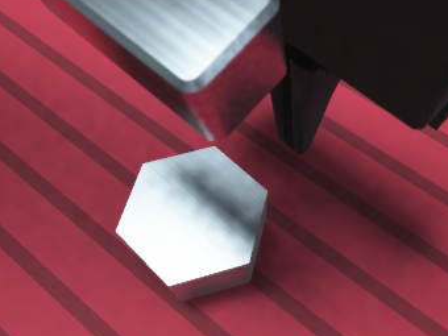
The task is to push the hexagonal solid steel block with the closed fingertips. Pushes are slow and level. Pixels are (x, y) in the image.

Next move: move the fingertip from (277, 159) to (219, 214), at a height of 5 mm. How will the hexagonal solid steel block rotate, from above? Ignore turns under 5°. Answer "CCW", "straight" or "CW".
straight
